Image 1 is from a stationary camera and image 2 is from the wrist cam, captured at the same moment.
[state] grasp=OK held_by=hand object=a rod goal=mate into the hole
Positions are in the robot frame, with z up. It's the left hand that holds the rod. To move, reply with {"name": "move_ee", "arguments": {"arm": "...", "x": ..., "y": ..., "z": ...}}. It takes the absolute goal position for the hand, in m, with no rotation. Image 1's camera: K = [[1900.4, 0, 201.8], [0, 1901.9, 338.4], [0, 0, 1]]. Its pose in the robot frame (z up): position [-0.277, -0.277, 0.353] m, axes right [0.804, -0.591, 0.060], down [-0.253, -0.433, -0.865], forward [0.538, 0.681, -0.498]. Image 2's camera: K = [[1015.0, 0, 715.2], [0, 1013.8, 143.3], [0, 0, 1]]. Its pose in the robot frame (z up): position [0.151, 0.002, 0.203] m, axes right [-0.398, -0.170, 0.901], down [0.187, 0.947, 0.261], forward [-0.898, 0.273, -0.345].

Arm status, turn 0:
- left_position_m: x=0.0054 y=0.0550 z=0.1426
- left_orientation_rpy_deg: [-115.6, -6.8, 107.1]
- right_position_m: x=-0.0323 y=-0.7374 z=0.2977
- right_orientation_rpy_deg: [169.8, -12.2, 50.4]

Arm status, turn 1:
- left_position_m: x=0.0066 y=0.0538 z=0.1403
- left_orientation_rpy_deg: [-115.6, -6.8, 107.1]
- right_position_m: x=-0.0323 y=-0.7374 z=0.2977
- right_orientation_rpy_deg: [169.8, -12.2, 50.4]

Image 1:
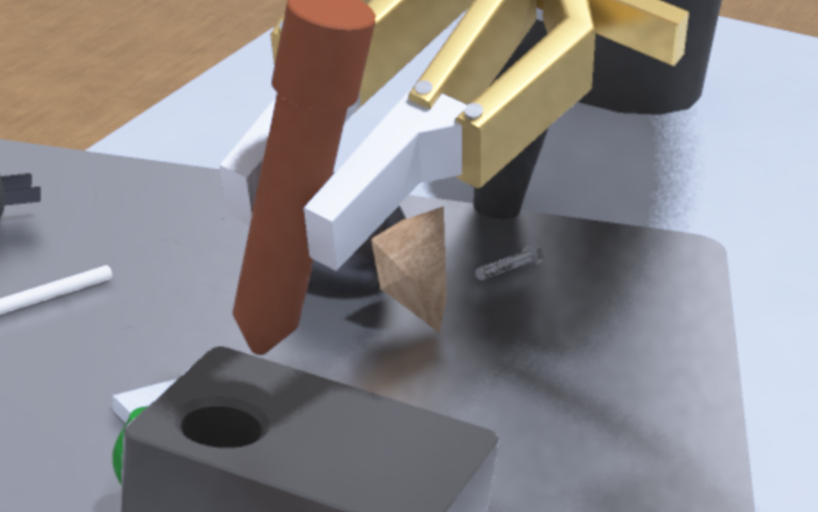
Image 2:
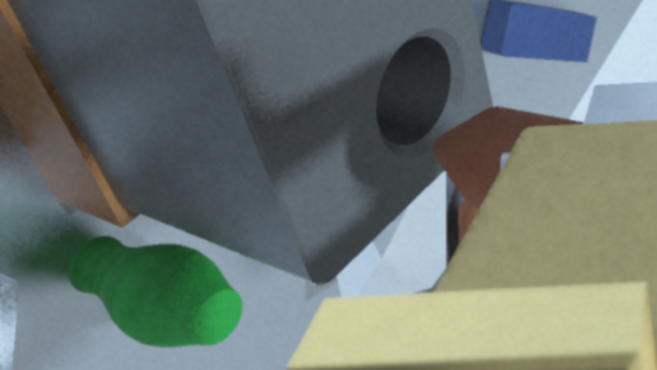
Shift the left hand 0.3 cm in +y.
{"name": "move_ee", "arguments": {"arm": "left", "x": 0.0066, "y": 0.0568, "z": 0.1403}}

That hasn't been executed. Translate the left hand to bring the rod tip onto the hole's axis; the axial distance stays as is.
{"name": "move_ee", "arguments": {"arm": "left", "x": -0.0073, "y": 0.0500, "z": 0.1403}}
